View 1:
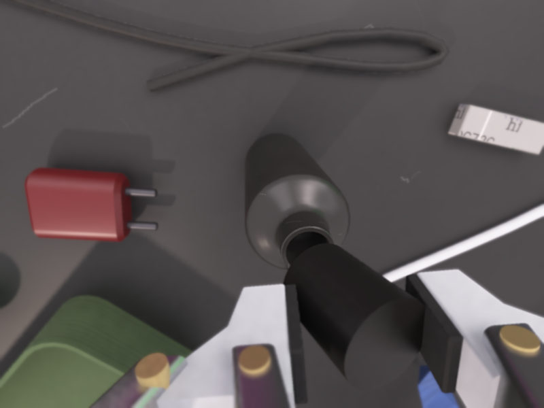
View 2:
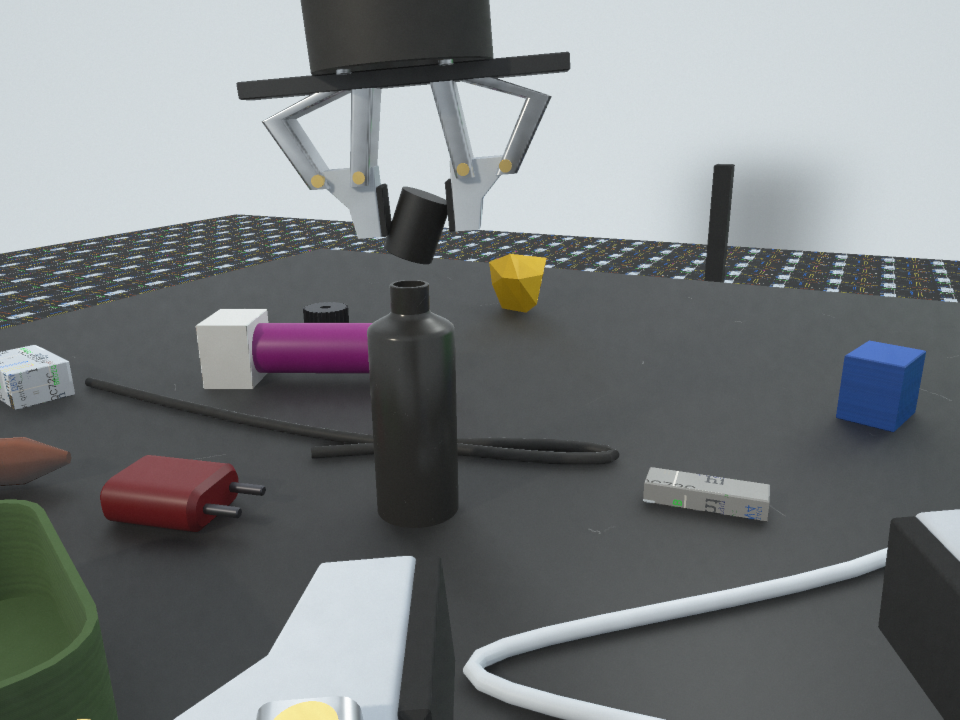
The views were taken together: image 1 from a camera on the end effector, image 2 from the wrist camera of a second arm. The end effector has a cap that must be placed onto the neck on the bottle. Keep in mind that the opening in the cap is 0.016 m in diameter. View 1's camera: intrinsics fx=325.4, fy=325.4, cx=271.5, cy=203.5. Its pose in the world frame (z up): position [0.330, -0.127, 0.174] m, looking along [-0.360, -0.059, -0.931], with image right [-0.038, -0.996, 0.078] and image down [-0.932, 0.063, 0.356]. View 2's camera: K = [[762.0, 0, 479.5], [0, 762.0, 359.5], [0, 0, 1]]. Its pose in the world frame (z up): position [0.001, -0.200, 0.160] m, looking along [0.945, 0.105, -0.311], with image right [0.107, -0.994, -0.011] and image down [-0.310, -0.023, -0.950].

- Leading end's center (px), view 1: (317, 279)
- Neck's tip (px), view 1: (308, 252)
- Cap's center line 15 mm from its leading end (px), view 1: (357, 316)
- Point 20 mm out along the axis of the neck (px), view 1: (325, 298)
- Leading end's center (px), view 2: (407, 255)
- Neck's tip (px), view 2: (409, 283)
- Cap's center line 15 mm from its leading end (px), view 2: (419, 217)
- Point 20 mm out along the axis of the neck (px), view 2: (407, 231)
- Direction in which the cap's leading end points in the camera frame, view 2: [-0.33, 0.89, 0.31]
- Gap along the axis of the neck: 11.4 mm
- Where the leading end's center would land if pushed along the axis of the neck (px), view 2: (408, 284)
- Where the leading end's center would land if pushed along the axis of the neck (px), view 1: (308, 255)
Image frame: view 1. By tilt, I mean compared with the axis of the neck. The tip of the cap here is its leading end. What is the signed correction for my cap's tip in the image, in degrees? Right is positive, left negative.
19°
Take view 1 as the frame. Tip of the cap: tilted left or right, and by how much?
Left by 19°
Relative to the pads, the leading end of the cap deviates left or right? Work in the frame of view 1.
Left
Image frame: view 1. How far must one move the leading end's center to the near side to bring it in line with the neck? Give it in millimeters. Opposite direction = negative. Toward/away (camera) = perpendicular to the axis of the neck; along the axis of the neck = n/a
+1.0
